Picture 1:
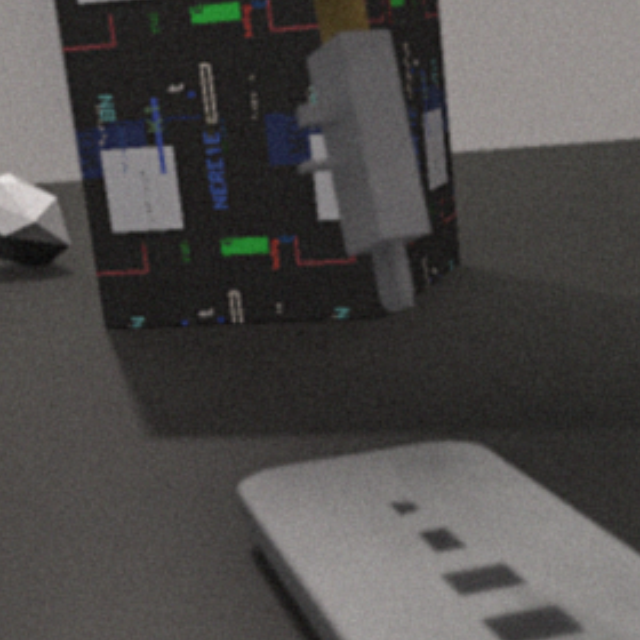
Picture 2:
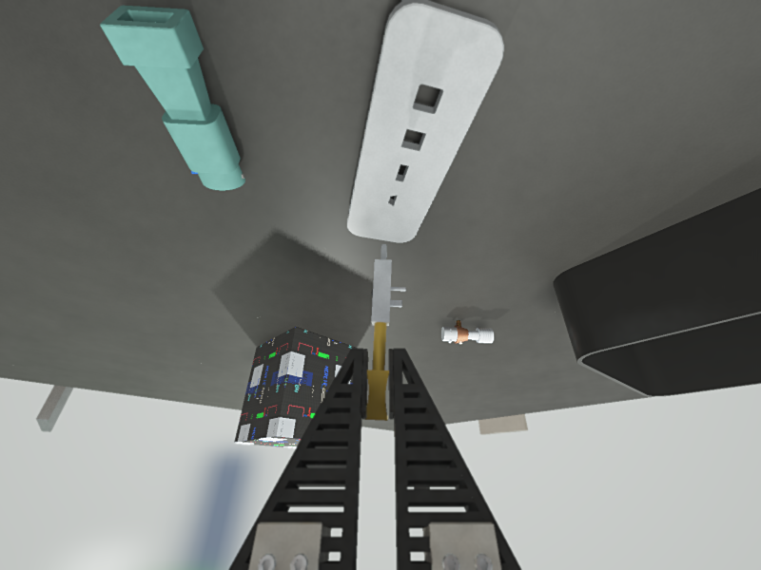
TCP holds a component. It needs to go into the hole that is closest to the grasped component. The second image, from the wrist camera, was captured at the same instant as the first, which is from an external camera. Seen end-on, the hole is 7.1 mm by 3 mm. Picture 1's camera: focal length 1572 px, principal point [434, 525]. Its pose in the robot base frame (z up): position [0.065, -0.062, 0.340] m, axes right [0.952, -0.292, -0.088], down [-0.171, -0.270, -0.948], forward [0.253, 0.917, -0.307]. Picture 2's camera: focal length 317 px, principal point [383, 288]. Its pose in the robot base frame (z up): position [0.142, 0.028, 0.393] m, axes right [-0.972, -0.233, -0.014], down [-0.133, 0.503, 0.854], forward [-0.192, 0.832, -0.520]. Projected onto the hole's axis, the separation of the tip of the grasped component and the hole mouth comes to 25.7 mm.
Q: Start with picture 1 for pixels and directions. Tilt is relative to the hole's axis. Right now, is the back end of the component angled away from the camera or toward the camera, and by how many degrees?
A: Away from the camera, 15 degrees
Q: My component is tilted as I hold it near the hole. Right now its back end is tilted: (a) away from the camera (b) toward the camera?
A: a
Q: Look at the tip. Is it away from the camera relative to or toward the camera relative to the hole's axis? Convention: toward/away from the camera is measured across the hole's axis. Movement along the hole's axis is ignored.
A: away
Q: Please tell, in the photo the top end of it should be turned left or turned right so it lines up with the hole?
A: right
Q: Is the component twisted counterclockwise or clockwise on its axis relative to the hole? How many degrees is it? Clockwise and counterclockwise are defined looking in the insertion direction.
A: counterclockwise, 14 degrees
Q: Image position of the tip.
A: [401, 308]
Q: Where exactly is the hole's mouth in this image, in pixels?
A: [405, 506]
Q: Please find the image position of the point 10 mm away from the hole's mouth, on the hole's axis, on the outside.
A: [398, 433]
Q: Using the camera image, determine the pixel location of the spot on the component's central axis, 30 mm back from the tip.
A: [354, 80]
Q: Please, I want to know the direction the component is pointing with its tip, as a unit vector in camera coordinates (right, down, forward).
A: [0.20, 0.98, 0.05]
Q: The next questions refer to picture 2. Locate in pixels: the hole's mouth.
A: [392, 200]
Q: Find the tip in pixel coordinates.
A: [384, 245]
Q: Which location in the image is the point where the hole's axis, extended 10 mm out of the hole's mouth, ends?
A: [392, 215]
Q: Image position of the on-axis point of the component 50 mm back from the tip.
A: [378, 361]
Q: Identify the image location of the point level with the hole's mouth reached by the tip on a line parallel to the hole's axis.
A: [384, 204]
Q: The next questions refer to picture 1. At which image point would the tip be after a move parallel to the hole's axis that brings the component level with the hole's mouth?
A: [419, 496]
